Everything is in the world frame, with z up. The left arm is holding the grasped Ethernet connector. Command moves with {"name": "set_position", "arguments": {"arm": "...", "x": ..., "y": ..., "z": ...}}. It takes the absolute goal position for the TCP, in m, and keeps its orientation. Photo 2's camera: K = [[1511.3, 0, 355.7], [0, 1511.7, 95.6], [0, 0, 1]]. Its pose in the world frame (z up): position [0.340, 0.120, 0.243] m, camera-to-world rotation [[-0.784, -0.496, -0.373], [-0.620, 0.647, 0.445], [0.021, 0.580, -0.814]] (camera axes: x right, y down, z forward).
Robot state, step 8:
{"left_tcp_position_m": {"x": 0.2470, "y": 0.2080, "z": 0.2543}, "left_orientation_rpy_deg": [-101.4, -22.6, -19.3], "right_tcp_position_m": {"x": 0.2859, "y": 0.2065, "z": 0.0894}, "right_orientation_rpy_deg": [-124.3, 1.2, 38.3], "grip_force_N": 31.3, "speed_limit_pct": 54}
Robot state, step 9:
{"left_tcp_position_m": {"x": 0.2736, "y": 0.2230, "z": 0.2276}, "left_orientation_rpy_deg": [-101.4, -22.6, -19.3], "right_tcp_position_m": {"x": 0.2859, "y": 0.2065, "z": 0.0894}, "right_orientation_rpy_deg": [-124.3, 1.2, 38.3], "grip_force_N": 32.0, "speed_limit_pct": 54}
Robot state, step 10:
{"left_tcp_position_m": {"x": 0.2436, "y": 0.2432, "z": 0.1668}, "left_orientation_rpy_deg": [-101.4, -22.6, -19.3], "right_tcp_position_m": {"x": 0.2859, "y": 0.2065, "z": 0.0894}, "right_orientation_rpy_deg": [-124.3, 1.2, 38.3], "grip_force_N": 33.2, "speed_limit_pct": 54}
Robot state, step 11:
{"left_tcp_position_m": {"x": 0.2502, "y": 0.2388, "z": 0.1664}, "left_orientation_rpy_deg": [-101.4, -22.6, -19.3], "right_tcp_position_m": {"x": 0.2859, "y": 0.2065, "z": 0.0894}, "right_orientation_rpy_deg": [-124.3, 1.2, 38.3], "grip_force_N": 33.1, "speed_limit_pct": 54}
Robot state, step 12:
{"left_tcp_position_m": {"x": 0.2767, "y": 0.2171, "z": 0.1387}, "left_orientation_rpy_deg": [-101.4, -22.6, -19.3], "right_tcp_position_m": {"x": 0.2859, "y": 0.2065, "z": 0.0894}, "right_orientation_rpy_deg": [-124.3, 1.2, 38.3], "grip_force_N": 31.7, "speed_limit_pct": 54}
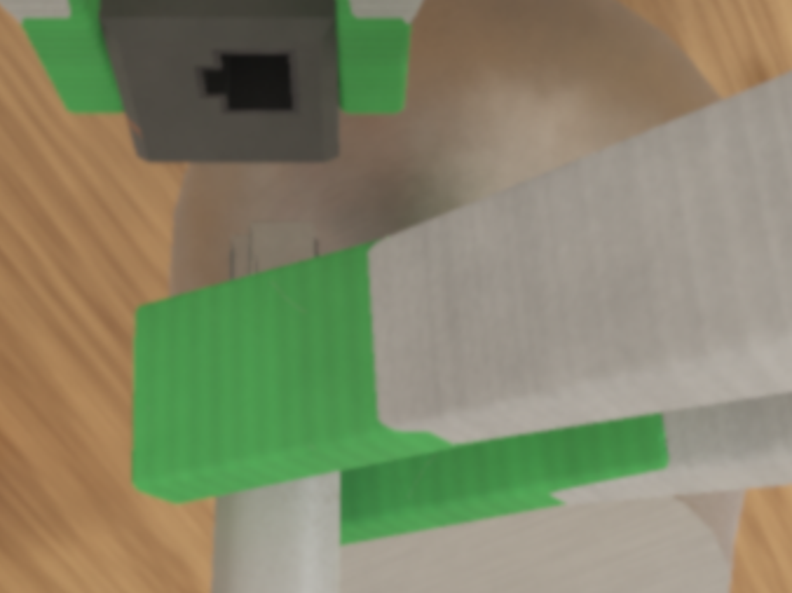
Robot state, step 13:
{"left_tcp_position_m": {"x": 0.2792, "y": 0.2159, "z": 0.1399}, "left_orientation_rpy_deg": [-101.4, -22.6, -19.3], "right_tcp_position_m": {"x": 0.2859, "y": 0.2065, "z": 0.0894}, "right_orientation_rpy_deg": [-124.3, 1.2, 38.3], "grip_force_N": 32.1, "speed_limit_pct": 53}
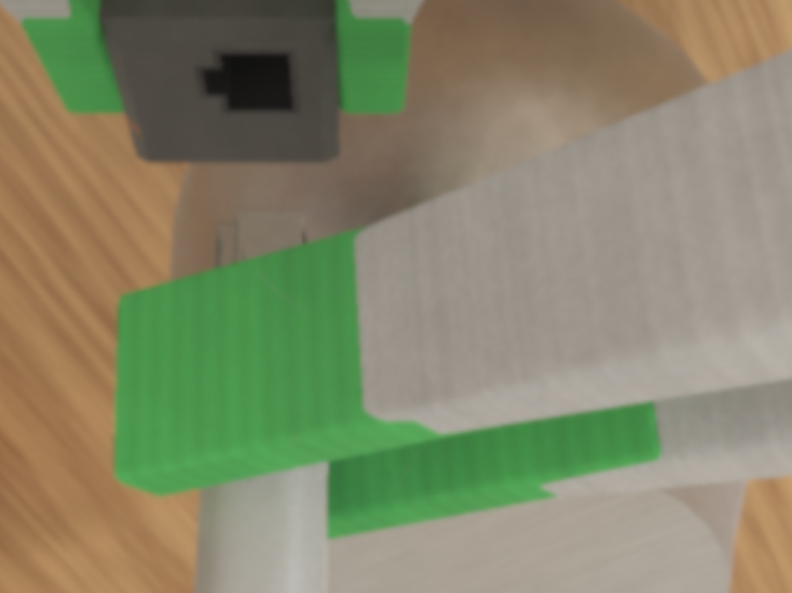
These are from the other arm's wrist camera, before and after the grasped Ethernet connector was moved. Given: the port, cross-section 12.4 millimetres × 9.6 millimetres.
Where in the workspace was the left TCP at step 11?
{"x": 0.2502, "y": 0.2388, "z": 0.1664}

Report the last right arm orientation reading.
[-124.3, 1.2, 38.3]

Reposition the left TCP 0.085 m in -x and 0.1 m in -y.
{"name": "set_position", "arguments": {"arm": "left", "x": 0.1942, "y": 0.1159, "z": 0.1399}}
